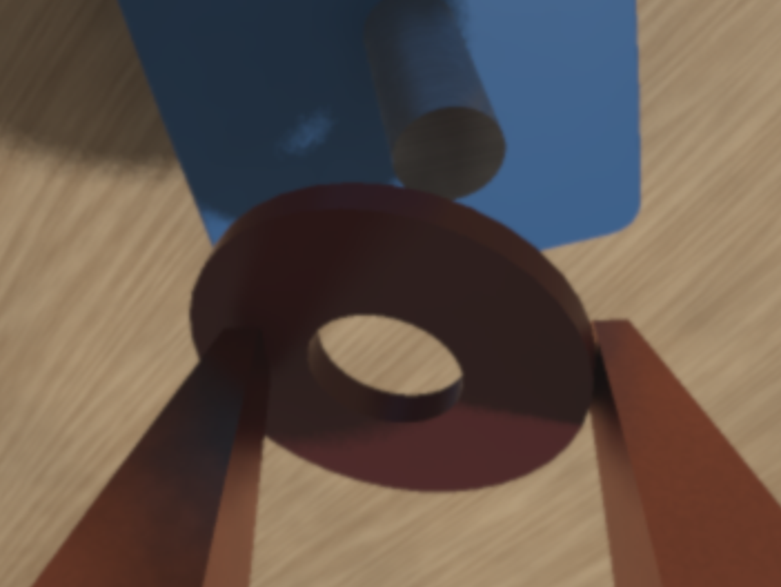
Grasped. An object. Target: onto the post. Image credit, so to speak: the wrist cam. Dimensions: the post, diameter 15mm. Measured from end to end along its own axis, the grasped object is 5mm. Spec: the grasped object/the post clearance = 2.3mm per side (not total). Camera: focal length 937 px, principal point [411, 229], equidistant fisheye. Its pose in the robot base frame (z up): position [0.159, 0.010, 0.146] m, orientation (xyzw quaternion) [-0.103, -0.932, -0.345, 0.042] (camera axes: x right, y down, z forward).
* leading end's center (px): [393, 343]
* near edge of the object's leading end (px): [350, 180]
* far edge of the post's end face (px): [458, 198]
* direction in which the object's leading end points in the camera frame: [0.21, -0.63, 0.75]
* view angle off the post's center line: 37°
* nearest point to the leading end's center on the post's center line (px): [475, 238]
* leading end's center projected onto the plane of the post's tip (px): [376, 256]

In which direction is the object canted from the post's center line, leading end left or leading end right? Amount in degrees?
right, 20°

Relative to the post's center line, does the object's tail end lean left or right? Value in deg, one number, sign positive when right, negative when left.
-20

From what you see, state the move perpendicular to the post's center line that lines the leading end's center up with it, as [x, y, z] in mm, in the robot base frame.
[-12.5, -14.4, 0.0]

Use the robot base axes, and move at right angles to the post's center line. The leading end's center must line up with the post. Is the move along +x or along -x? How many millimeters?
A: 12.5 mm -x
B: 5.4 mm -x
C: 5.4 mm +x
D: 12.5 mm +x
A

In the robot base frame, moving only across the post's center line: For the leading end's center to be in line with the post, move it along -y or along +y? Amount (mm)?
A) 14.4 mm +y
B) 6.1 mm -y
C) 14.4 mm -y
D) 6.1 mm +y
C

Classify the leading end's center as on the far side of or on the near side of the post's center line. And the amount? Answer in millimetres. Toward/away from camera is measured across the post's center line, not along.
far side, 14.2 mm

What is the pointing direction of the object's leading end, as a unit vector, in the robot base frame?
[-0.35, 0.05, -0.94]
